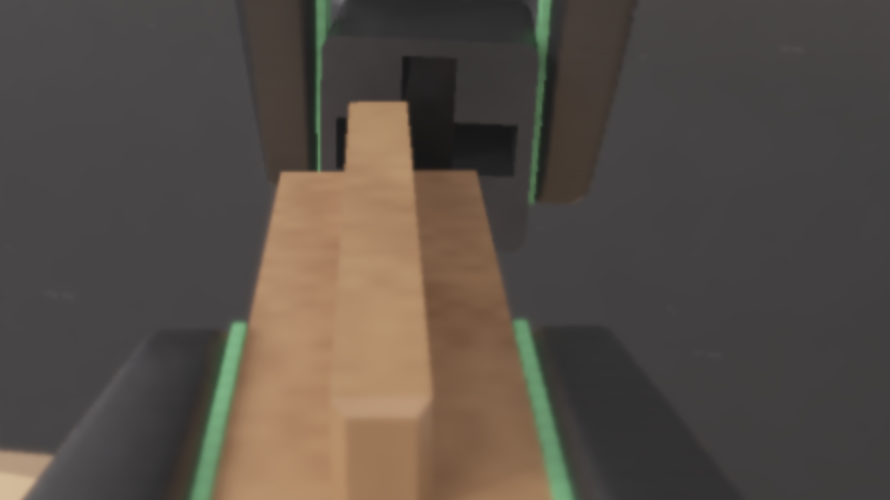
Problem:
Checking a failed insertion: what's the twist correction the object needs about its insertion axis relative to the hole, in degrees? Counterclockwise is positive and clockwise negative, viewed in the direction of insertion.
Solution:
-2°
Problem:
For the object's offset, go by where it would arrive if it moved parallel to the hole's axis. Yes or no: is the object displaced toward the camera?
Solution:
No
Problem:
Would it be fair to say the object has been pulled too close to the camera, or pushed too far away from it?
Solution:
pushed
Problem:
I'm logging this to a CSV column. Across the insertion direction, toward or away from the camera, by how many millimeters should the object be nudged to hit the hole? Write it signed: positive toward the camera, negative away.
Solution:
1.9
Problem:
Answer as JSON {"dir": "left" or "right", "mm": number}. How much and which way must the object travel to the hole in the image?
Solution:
{"dir": "right", "mm": 3.9}
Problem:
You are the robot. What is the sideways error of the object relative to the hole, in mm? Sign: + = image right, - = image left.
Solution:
-3.9 mm
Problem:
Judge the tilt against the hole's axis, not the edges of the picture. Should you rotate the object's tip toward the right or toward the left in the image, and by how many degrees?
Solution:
Toward the right, 4°
